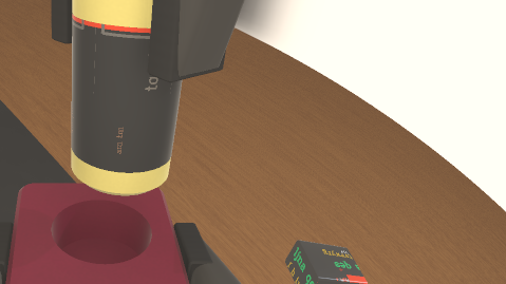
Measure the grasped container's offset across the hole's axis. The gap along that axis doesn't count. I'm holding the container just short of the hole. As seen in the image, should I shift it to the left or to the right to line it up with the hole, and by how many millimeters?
To the left, 3.6 mm
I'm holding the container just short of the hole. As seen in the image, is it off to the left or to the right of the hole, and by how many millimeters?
To the right, 3.6 mm
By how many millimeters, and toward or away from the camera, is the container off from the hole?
6.5 mm away from the camera.
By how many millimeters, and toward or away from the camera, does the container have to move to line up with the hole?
6.5 mm toward the camera.
